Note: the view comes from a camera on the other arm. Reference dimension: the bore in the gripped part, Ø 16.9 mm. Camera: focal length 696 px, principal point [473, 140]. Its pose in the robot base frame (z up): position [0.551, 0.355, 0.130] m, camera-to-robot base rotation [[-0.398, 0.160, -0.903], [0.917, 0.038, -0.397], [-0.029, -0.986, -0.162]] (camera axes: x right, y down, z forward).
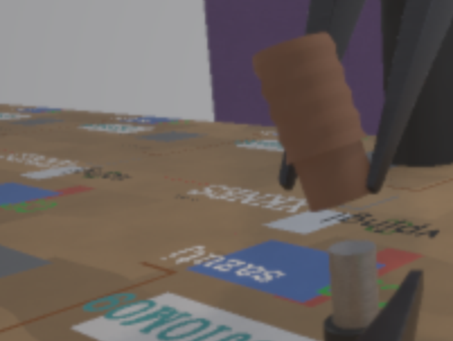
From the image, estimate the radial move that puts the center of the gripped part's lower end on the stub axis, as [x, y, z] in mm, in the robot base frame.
[-17.5, -10.3, 0.0]
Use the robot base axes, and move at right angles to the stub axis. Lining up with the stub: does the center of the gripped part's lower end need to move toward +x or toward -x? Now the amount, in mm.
17.5 mm -x
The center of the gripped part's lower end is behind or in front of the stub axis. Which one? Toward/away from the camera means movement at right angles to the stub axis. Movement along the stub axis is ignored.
In front
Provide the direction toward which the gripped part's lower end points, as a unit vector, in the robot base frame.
[-0.03, 0.30, -0.95]
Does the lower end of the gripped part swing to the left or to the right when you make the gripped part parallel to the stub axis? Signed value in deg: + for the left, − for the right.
15
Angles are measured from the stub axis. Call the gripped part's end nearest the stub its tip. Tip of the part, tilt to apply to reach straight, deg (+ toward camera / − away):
-9°
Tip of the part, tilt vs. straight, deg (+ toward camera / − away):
9°
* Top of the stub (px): [352, 247]
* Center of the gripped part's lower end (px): [344, 200]
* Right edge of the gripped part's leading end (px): [378, 188]
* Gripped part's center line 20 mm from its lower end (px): [322, 137]
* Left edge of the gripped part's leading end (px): [310, 212]
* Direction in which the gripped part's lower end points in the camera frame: [0.32, 0.95, 0.06]
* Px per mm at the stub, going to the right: 3.1
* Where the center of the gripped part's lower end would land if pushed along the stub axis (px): [348, 267]
